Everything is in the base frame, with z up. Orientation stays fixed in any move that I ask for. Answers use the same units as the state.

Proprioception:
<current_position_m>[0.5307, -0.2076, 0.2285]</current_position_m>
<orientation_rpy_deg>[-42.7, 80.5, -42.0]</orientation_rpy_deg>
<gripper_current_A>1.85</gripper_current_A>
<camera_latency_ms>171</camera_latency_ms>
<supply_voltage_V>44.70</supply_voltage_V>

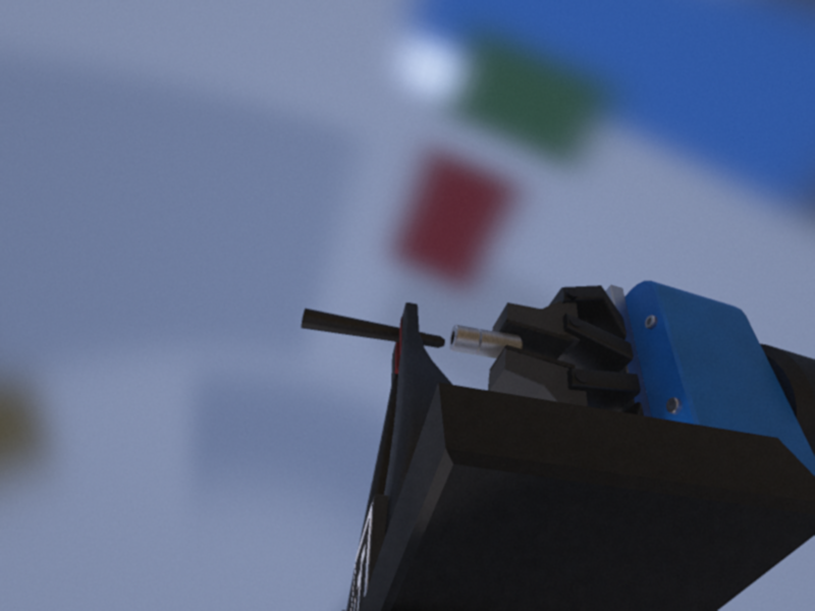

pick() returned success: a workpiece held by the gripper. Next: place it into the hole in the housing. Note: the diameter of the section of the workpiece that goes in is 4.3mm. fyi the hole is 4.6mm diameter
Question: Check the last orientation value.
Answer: [-42.7, 80.5, -42.0]
